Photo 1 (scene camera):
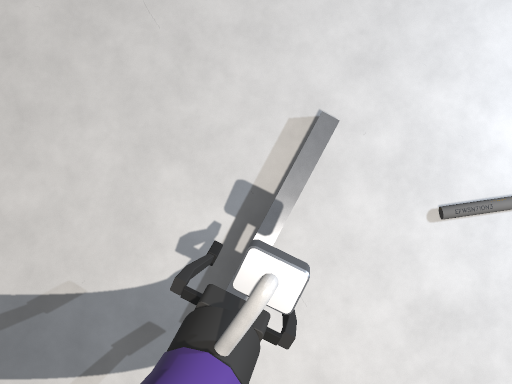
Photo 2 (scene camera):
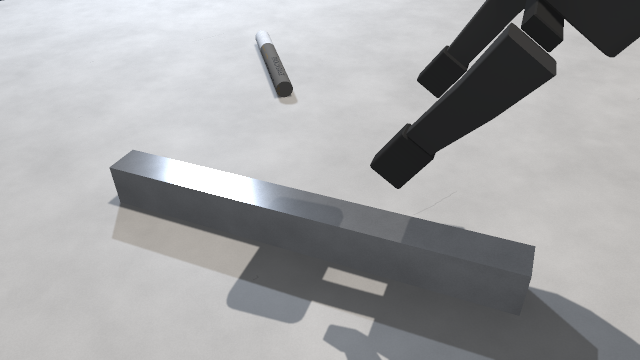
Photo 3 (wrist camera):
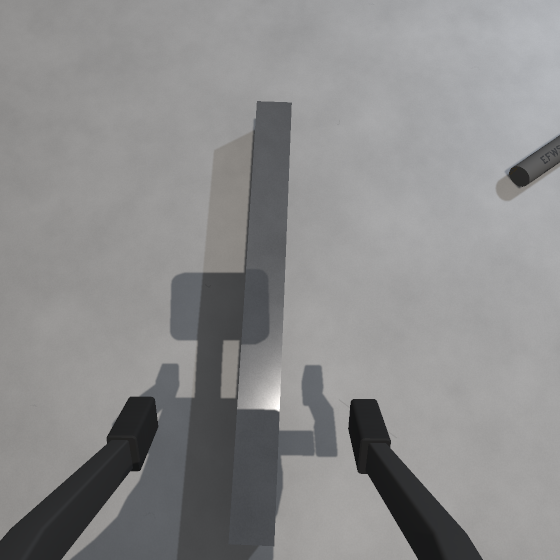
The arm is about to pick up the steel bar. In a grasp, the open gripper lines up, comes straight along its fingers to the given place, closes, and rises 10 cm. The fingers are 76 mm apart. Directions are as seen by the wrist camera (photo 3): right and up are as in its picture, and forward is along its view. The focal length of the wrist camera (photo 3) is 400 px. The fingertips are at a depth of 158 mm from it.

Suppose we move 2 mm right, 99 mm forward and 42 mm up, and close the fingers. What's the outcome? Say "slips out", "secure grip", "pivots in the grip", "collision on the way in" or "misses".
secure grip

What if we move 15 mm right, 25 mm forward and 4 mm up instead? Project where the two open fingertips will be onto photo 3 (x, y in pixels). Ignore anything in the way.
(207, 386) and (372, 387)

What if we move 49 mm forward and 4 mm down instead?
(186, 388) and (332, 389)

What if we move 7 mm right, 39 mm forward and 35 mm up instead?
(195, 314) and (349, 316)

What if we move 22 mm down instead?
(157, 467) and (349, 470)
